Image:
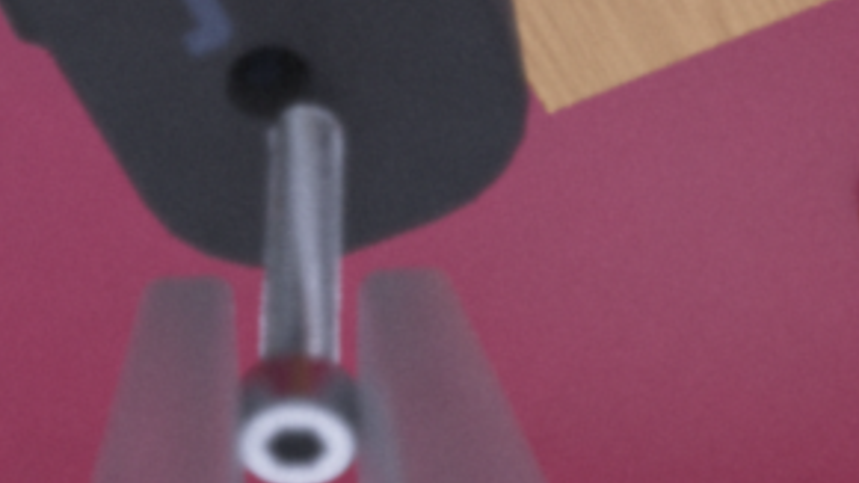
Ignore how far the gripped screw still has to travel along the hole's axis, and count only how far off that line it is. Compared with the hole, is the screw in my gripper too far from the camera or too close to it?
It's too far from the camera.
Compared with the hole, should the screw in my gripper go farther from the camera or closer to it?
It should go closer to the camera.
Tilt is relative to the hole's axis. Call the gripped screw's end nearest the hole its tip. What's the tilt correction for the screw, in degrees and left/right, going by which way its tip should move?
3° left
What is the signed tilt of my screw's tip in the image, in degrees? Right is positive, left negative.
3°
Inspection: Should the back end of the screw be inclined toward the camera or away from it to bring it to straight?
The back end should be inclined 2° toward the camera.
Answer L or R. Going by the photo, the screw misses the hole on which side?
R
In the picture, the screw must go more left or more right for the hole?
More left
